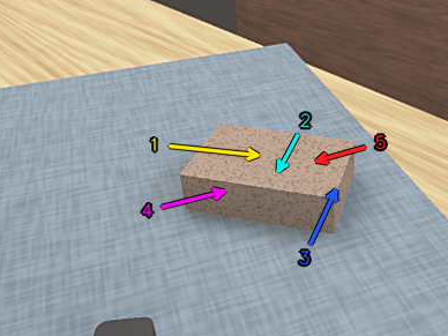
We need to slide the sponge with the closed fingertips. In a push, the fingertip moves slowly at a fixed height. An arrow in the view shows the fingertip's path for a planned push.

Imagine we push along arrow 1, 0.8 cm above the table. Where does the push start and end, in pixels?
From (170, 146) to (257, 155)

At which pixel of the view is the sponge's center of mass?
(272, 174)

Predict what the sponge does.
It slides, and turns clockwise by about 25° (seen from above).
